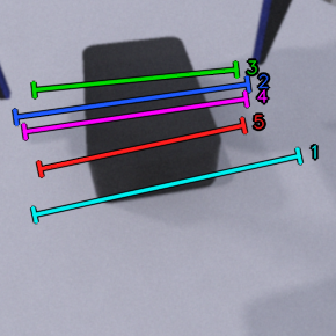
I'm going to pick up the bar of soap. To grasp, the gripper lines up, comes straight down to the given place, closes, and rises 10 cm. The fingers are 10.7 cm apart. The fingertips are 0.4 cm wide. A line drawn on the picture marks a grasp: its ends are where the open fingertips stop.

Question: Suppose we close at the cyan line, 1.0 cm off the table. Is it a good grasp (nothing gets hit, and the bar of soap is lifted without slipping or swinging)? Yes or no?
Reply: No
